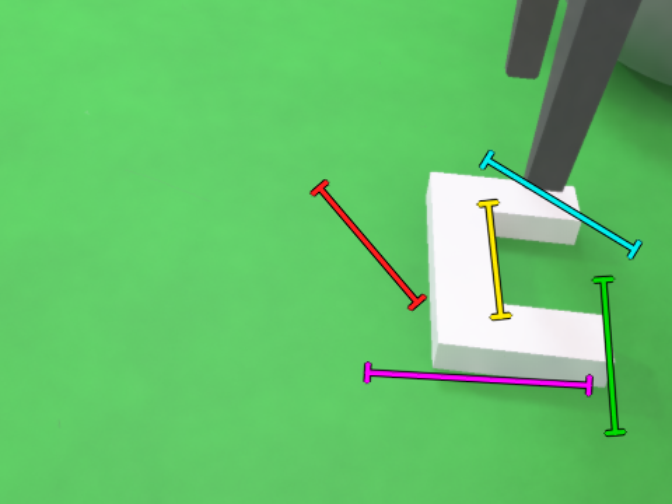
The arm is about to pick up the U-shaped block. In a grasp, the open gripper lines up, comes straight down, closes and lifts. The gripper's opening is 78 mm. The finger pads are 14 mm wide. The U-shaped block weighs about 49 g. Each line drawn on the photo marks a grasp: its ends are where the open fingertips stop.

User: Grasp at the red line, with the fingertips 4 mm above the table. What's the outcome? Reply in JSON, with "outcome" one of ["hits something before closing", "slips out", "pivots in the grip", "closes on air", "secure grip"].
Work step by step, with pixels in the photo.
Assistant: Open fingertips: (319, 187) and (417, 302)
Way in: a finger hits the U-shaped block at (435, 289).
Answer: {"outcome": "hits something before closing"}
